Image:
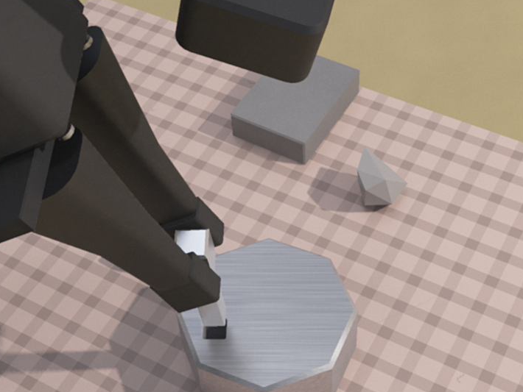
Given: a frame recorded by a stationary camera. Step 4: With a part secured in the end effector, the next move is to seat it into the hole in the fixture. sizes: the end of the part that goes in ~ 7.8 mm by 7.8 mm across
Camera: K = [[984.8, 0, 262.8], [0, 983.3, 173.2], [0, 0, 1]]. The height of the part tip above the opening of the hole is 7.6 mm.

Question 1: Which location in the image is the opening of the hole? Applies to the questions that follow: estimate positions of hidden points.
[214, 328]
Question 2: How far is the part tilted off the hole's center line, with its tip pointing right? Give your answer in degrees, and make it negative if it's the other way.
4
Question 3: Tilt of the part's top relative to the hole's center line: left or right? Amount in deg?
Left, 4°
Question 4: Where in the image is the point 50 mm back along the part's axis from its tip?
[192, 248]
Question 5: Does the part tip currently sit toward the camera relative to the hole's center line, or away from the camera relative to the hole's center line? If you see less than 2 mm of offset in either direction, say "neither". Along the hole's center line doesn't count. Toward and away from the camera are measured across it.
neither
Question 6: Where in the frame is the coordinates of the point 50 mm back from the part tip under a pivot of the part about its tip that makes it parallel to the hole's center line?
[202, 233]
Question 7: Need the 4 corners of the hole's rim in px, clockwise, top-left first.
[204, 318], [227, 318], [225, 338], [202, 338]
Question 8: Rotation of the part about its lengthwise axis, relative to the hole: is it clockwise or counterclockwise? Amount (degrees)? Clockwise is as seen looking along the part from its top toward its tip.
0°
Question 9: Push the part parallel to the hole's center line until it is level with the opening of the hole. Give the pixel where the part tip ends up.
[216, 328]
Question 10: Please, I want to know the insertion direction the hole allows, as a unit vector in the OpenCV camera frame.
[0.04, 0.65, 0.76]
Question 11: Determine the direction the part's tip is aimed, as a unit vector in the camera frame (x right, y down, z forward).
[0.10, 0.56, 0.82]
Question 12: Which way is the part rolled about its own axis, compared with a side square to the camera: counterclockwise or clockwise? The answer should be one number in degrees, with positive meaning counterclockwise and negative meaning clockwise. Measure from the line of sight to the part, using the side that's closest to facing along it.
-19
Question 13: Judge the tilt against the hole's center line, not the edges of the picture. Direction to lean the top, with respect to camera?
Away from the camera.
